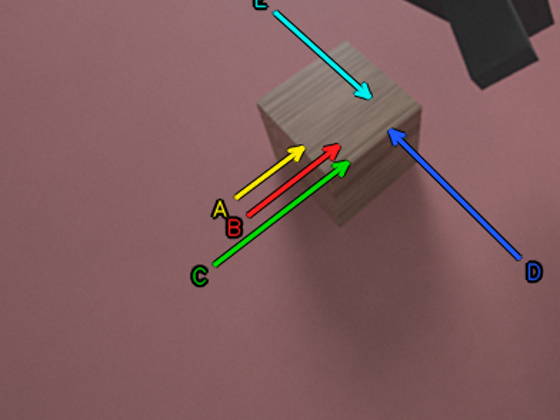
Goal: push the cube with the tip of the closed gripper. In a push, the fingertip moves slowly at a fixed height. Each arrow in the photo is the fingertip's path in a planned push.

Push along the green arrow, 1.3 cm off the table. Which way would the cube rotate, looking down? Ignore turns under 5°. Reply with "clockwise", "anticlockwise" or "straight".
anticlockwise
